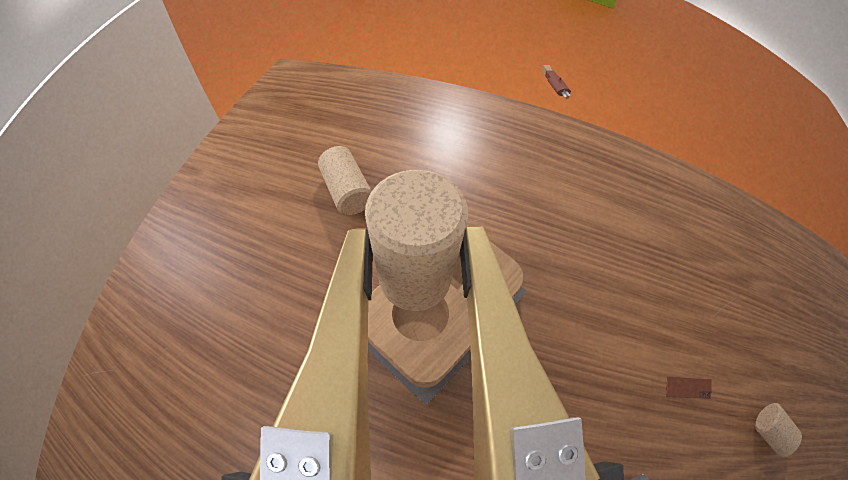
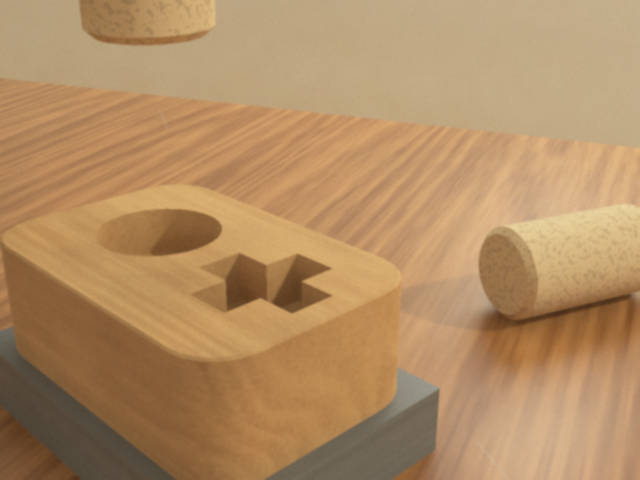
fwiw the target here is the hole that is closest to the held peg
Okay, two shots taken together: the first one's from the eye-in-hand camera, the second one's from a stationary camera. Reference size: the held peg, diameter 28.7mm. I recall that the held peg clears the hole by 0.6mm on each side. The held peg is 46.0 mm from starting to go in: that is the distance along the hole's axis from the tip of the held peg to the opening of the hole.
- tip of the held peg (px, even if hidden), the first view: [415, 278]
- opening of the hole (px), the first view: [420, 313]
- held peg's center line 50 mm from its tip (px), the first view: [416, 209]
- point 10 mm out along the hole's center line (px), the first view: [420, 307]
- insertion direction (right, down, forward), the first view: [0.02, 0.50, 0.87]
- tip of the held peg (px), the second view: [150, 34]
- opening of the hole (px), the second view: [159, 230]
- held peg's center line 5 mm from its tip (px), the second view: [148, 10]
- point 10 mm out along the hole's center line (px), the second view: [156, 191]
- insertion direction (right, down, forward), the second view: [-0.01, 0.92, 0.39]
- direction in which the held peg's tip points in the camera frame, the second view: [0.00, 0.91, 0.41]
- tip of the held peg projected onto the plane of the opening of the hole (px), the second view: [164, 227]
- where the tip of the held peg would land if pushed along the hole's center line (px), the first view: [416, 311]
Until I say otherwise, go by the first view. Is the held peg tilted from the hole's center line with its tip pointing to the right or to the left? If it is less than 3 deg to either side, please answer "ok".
ok
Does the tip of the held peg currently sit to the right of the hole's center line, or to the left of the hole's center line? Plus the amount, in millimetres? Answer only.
left, 2 mm
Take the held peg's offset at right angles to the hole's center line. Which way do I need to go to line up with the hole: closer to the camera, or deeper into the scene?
Closer to the camera.
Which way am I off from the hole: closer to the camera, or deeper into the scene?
Deeper into the scene.
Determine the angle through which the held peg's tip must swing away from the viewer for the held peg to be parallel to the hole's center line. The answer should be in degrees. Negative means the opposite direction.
0
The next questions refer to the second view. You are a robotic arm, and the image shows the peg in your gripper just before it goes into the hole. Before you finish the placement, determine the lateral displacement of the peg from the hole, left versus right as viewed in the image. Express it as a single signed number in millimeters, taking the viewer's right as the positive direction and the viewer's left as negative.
+1 mm
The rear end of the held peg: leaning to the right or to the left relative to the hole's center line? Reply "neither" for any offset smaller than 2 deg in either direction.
neither
